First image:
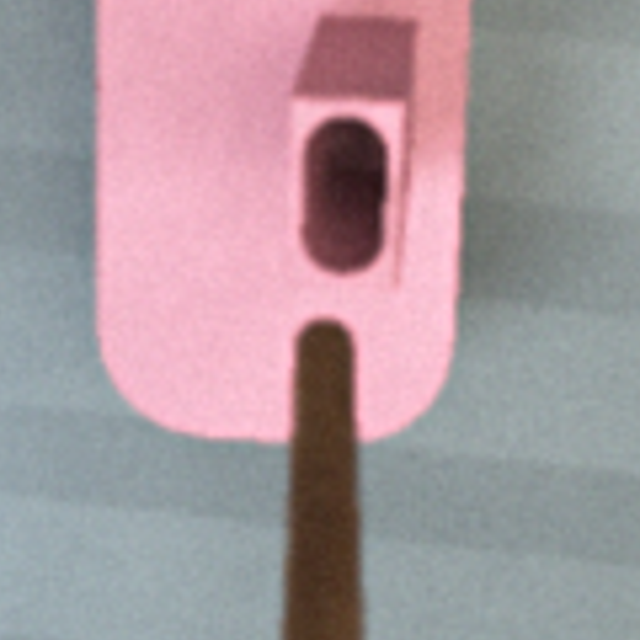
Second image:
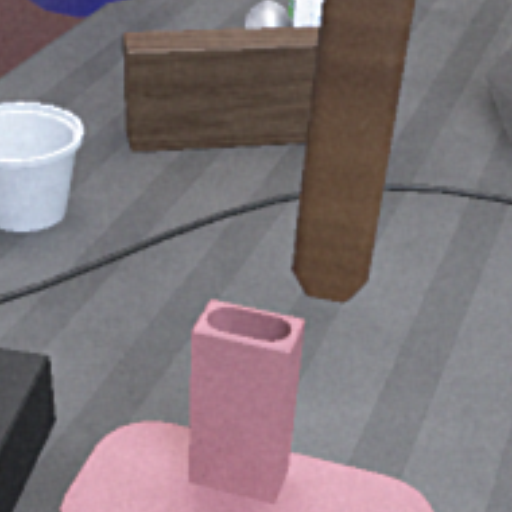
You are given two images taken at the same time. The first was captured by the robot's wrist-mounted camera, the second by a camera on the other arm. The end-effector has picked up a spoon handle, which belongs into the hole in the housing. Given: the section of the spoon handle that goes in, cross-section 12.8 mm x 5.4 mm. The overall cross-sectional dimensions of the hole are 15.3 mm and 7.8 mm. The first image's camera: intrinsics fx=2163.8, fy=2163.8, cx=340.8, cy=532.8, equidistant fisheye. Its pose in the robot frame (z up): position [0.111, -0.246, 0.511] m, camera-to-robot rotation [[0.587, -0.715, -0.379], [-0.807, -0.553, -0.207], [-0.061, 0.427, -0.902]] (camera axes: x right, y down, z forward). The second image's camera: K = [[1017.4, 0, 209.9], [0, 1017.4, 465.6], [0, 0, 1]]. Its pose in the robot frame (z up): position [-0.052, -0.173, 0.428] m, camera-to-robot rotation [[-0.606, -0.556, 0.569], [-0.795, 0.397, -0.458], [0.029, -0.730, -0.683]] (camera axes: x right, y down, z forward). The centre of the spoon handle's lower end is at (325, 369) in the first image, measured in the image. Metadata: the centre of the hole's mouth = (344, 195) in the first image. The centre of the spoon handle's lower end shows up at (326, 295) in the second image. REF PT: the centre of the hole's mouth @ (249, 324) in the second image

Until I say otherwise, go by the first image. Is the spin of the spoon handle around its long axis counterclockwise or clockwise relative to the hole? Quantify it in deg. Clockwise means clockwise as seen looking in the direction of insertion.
3 degrees counterclockwise
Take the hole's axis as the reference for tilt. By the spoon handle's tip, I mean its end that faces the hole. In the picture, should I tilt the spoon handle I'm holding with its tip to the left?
No
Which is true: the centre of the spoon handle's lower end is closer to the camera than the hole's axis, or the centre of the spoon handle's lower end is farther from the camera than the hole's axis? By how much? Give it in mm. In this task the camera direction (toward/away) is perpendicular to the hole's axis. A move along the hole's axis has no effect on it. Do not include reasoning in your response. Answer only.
13.1 mm farther
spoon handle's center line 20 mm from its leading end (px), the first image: (325, 461)
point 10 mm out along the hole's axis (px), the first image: (337, 228)
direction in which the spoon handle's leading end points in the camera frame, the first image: [-0.01, -0.43, 0.90]
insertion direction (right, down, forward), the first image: [0.06, -0.43, 0.90]
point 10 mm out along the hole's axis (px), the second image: (252, 275)
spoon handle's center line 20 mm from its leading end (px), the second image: (342, 180)
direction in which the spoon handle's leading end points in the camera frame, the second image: [-0.05, 0.77, 0.64]
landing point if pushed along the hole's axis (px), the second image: (320, 341)
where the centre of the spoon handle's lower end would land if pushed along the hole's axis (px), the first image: (332, 332)
